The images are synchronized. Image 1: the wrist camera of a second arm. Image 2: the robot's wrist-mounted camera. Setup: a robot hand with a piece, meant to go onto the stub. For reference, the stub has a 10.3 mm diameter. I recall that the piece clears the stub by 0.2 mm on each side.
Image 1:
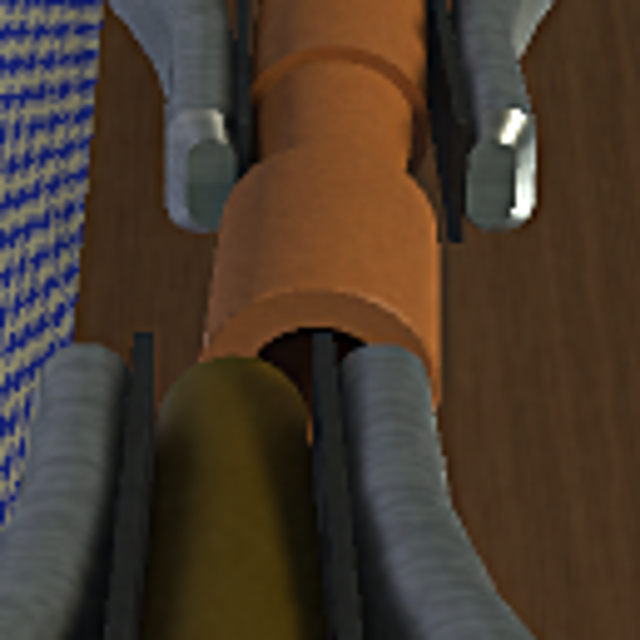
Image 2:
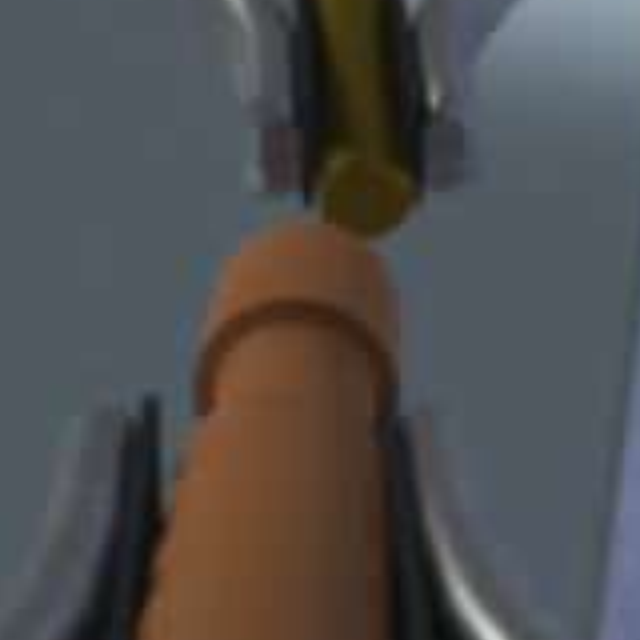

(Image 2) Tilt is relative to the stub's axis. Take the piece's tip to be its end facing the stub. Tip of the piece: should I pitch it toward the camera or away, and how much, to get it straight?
Toward, 17°
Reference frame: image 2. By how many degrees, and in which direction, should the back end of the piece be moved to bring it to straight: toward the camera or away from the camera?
17°, away from the camera
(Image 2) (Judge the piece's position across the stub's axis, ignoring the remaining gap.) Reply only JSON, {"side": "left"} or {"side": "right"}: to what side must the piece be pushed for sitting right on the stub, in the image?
{"side": "right"}
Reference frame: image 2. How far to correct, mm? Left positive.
-7 mm
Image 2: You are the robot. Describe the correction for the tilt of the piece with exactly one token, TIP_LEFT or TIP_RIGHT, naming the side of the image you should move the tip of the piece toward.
TIP_LEFT
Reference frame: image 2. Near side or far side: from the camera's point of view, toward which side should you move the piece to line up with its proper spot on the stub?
Near side
